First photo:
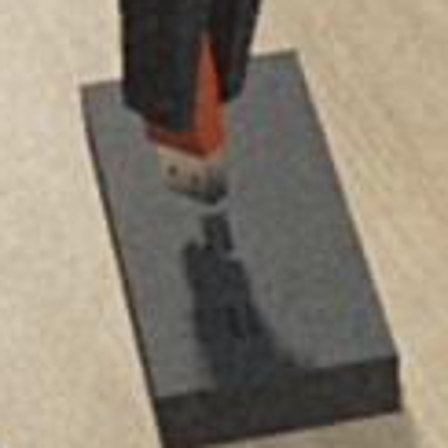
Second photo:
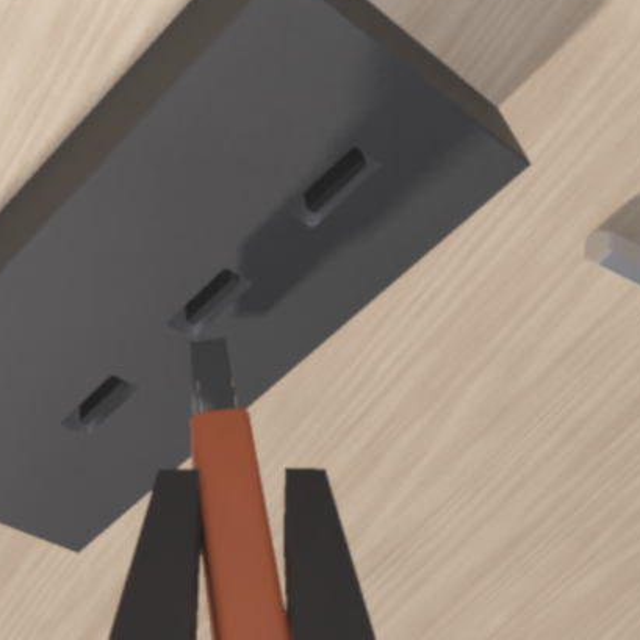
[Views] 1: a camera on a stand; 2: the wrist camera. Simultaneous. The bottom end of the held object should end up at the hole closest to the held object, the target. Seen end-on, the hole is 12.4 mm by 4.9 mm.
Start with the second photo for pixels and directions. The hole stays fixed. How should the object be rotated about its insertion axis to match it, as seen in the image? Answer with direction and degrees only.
clockwise 41 degrees

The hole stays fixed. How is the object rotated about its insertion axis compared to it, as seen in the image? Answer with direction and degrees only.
counterclockwise 41 degrees

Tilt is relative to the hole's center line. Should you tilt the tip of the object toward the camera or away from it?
away

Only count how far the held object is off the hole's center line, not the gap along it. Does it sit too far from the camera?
Yes.

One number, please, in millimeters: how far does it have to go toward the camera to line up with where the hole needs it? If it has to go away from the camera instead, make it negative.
+4.8 mm

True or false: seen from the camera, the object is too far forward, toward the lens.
False

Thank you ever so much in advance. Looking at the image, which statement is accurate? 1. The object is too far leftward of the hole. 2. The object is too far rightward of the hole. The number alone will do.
1

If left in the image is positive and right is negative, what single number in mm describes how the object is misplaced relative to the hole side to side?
+1.2 mm
